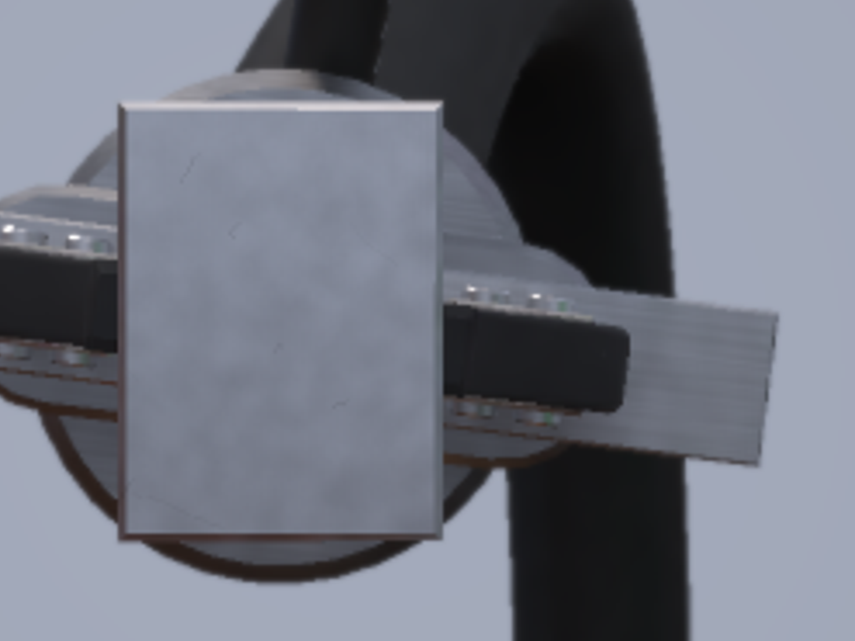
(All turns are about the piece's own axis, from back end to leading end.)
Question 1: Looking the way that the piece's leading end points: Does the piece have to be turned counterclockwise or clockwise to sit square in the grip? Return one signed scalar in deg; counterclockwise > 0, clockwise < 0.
7
